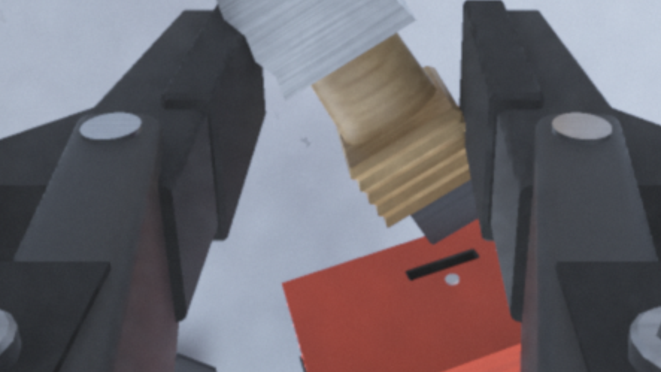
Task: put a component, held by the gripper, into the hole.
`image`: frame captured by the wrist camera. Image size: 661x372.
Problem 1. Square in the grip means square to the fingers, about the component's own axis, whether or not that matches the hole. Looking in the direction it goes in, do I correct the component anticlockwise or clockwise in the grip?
clockwise

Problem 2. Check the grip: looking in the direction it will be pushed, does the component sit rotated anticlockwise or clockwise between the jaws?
It sits rotated anticlockwise between the jaws.

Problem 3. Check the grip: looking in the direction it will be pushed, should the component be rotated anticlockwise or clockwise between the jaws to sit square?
It should be rotated clockwise between the jaws.

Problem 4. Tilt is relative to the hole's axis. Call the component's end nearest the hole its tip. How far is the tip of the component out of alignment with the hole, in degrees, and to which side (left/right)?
20 degrees, right

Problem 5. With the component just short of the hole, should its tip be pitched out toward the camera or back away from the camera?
Out toward the camera

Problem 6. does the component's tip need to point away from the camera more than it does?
no

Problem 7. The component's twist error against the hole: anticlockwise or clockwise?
The twist error is clockwise.

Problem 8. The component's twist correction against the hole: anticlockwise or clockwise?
The twist correction is anticlockwise.

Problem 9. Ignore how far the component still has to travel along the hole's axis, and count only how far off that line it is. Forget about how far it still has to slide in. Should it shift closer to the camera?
No

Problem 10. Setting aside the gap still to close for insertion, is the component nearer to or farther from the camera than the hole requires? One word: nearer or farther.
nearer

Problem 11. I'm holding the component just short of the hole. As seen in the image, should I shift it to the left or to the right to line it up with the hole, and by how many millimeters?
To the left, 3.9 mm
